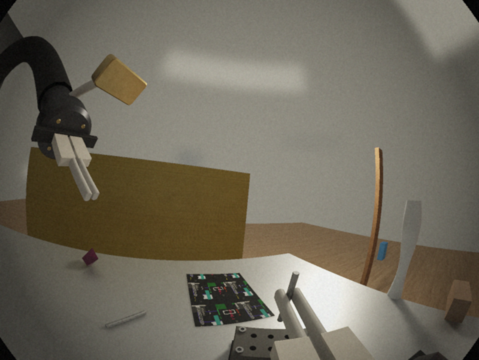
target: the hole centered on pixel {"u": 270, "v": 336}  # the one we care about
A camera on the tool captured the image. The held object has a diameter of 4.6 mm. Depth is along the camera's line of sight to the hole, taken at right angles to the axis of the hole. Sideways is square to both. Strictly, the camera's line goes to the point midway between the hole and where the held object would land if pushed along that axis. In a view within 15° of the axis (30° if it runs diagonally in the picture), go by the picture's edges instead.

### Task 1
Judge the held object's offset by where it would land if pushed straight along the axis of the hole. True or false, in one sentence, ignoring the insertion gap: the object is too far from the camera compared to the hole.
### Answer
True, it is too far from the camera.
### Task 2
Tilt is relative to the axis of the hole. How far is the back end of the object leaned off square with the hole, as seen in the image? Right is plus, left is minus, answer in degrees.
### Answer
3°
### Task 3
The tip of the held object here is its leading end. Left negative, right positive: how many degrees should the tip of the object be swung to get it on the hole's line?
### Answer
3°
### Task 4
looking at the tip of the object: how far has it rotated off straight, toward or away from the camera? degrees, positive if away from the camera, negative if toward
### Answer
+7°
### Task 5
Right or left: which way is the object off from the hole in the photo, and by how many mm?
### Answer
Right, 3.1 mm
